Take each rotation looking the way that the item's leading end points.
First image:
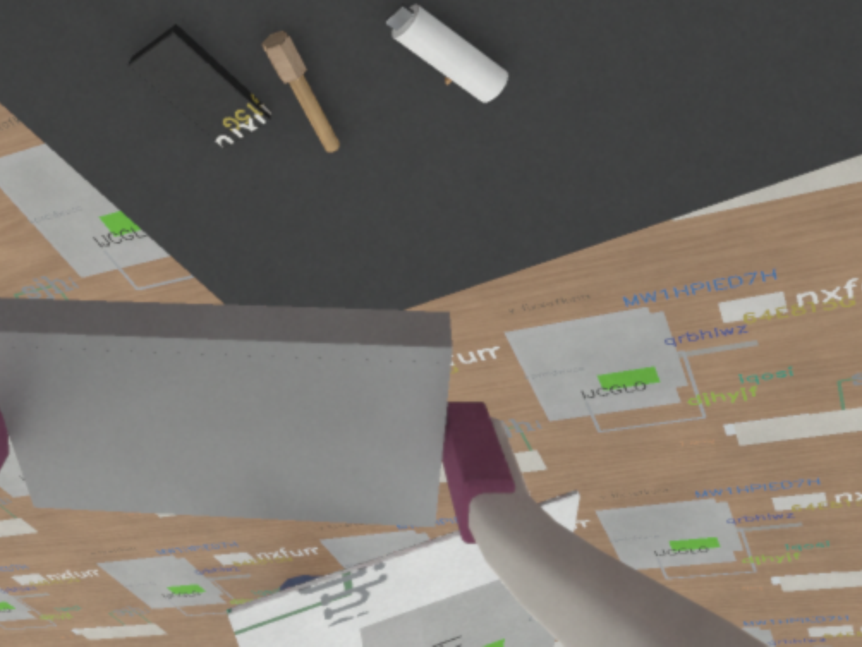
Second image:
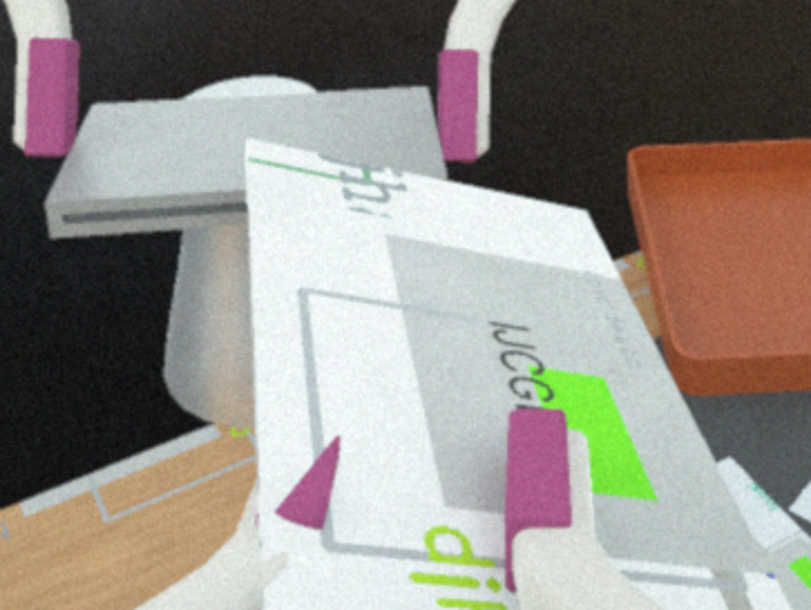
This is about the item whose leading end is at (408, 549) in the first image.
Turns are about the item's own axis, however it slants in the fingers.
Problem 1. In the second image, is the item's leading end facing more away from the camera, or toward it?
Away
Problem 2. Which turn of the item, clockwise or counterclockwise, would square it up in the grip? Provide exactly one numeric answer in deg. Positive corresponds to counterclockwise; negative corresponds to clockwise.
21
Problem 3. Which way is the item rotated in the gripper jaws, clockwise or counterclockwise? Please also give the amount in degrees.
Clockwise, 21°
